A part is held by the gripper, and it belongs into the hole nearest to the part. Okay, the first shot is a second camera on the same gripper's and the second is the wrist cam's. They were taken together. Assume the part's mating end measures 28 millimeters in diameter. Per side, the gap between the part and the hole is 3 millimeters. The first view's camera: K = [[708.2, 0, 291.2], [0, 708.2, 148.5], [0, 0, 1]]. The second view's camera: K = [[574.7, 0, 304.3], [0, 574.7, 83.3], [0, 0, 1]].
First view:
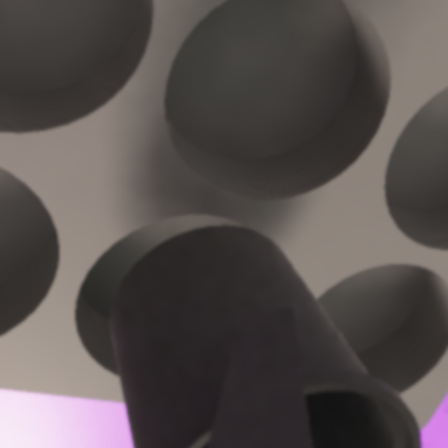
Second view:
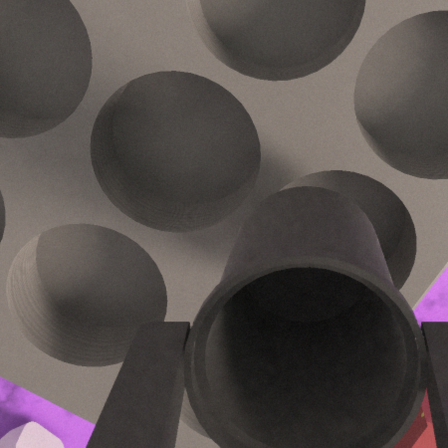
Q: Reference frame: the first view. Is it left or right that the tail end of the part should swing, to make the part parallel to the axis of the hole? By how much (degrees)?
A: 4.4° left

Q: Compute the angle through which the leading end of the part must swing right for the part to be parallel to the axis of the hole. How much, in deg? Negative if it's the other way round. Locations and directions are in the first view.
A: 4.4

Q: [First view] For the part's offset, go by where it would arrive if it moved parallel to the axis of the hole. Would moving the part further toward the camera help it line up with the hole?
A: No

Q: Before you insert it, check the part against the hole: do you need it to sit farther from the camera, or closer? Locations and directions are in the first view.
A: Farther

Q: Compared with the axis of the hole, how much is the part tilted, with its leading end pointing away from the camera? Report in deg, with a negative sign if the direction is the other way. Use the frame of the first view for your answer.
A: 0.3

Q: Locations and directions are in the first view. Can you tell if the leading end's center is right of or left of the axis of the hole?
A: Right
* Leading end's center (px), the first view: [206, 306]
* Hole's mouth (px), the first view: [184, 305]
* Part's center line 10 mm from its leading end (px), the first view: [225, 351]
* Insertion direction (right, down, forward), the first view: [-0.29, -0.45, 0.85]
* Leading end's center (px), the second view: [306, 256]
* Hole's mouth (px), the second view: [334, 247]
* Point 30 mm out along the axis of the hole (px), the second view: [344, 343]
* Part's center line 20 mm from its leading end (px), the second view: [306, 312]
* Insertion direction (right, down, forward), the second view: [0.00, -0.22, 0.97]
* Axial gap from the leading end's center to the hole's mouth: 8.6 mm
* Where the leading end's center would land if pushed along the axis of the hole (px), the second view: [306, 234]
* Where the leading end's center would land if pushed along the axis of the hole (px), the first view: [195, 272]

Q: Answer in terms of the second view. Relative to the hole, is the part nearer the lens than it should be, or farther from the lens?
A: Nearer
